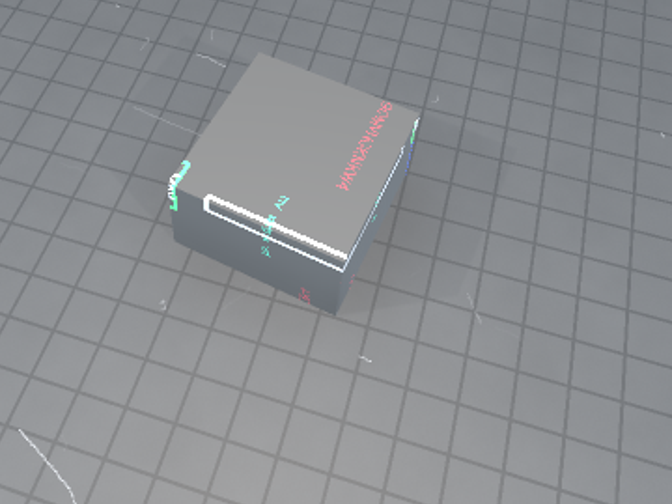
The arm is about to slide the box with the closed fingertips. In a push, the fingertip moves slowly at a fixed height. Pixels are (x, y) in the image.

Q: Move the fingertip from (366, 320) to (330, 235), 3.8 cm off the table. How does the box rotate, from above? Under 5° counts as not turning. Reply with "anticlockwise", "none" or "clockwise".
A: none

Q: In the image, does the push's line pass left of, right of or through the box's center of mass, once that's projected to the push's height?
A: Through it

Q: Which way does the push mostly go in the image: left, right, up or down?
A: up
